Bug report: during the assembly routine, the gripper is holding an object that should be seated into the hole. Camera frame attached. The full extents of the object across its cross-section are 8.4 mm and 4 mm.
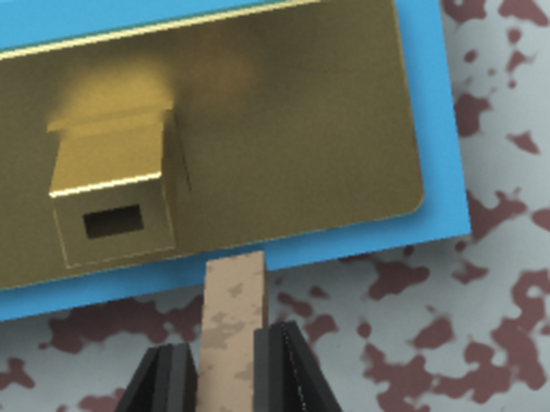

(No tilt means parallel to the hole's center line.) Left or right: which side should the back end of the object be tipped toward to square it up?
Right

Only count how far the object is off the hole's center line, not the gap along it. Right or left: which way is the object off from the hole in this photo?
It's off to the right.

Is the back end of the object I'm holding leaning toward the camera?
No.

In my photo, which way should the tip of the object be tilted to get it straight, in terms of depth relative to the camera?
Away from the camera

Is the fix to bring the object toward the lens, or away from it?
Toward the lens, 3.3 mm.

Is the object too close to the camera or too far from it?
Too far

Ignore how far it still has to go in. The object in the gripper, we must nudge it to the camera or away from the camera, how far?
To the camera, 3.3 mm.
